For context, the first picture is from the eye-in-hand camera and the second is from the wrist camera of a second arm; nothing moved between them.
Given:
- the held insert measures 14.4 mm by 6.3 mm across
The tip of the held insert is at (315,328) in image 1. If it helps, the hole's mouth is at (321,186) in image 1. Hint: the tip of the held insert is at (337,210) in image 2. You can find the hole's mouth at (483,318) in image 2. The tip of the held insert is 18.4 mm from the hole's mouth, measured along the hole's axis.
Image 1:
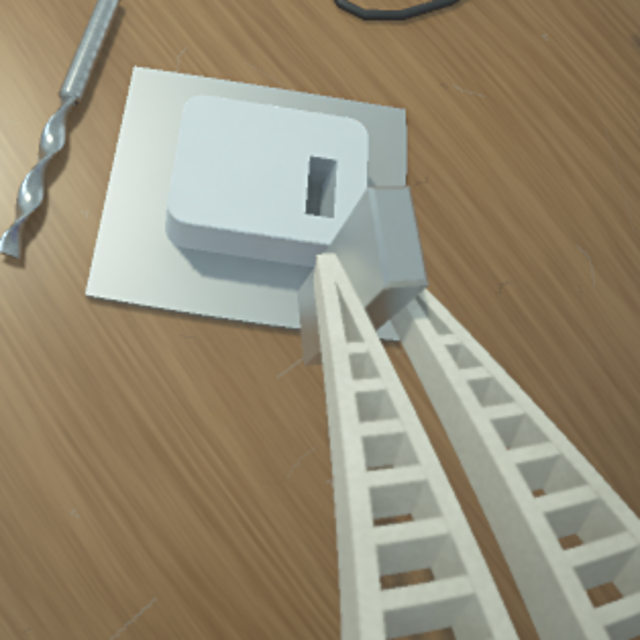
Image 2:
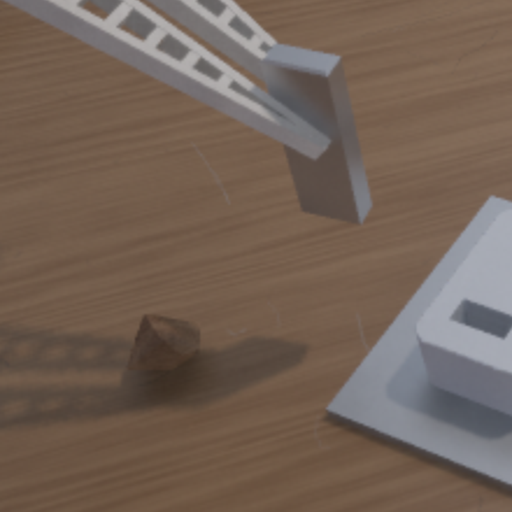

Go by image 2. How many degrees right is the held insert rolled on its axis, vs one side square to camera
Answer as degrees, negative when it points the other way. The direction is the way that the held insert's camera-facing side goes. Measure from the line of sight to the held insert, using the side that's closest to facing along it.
-34
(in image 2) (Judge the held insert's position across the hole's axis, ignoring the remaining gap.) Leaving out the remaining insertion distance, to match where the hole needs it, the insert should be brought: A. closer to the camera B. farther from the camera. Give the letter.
A
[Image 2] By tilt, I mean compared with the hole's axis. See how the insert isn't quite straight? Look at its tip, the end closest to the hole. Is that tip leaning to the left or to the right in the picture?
Left
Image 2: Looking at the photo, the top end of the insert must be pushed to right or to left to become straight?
left
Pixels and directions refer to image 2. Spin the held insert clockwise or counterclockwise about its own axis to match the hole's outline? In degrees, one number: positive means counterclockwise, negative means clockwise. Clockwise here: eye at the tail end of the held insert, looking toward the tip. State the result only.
-11
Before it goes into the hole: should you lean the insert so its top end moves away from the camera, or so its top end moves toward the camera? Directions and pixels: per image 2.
away
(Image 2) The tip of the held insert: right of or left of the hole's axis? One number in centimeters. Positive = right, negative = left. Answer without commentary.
-2.5
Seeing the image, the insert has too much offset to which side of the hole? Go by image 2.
The left
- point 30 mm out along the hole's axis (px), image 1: (356,126)
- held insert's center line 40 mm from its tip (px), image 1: (386,248)
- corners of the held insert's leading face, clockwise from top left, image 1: (299,296), (325,295), (332,361), (306,363)
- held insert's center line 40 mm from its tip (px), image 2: (305,77)
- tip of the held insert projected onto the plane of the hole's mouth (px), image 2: (355,263)
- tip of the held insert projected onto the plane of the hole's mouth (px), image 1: (295,345)
